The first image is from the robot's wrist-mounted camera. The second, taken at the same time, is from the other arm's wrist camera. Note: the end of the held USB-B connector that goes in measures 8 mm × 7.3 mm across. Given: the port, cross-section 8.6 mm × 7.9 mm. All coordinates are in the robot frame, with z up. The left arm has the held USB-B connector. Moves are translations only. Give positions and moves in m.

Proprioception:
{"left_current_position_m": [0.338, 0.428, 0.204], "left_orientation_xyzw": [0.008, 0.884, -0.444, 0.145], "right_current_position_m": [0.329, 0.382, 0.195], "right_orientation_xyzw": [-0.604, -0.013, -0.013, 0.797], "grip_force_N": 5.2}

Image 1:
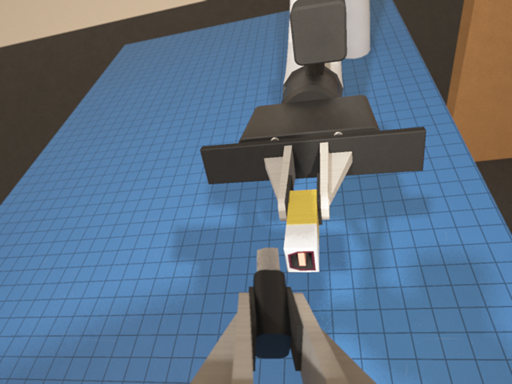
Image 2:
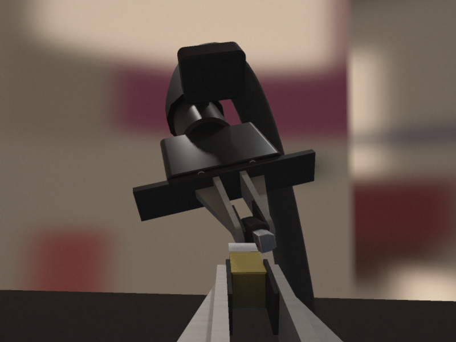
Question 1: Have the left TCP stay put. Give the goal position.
[0.338, 0.428, 0.204]
